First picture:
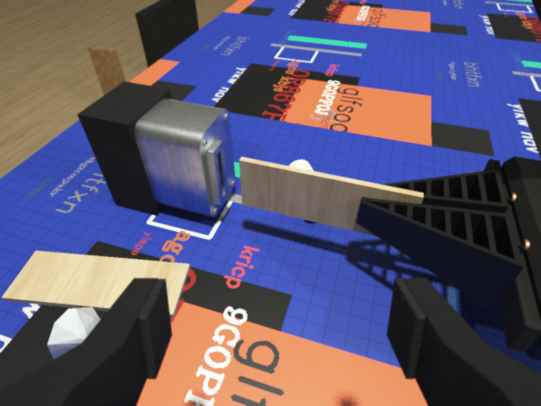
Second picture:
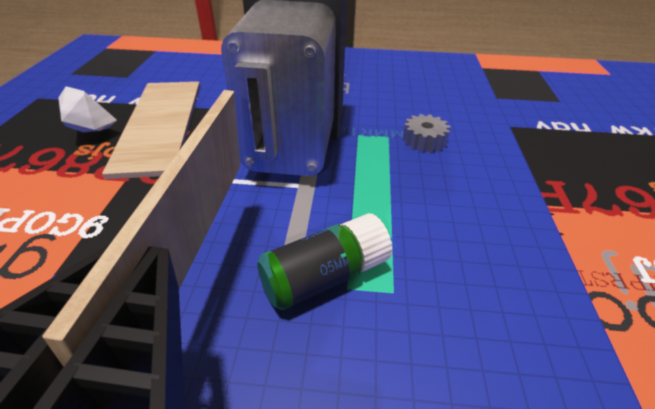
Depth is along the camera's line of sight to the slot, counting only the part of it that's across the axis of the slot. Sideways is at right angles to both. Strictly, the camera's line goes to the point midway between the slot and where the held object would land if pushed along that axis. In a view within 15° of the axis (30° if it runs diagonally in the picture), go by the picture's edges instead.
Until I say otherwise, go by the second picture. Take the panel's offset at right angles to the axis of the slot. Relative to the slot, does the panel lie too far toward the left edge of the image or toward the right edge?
It lies too far toward the left edge.

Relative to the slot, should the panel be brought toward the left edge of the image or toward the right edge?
It should be brought toward the right edge.

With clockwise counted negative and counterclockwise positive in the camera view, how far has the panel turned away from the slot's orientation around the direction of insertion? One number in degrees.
-3°

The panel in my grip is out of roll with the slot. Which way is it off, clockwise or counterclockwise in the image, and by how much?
Clockwise, by 3°.

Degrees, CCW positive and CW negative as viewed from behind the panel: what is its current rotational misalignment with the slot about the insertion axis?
-3°
